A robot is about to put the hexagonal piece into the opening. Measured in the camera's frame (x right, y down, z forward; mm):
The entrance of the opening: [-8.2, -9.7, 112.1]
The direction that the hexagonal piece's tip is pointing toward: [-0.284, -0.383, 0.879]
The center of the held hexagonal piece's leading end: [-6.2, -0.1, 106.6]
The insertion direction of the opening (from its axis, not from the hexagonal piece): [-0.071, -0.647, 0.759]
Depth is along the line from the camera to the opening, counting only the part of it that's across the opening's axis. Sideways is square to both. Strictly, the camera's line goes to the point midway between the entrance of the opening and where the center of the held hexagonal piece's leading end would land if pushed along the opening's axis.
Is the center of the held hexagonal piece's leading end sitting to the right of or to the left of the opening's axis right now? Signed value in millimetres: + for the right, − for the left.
1.3

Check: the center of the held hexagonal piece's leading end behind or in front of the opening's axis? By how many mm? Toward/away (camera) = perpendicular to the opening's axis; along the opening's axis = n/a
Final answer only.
Behind, 3.8 mm

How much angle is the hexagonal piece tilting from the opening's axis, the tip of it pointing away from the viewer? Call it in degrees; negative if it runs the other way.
17

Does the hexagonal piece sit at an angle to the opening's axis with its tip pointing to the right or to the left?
Left
